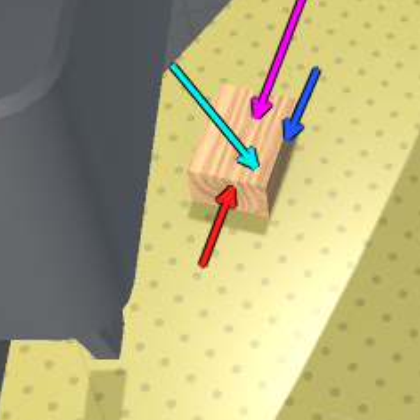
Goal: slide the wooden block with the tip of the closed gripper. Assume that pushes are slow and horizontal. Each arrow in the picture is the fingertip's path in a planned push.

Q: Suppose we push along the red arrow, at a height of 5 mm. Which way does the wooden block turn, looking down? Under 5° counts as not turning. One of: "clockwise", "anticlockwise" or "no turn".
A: no turn
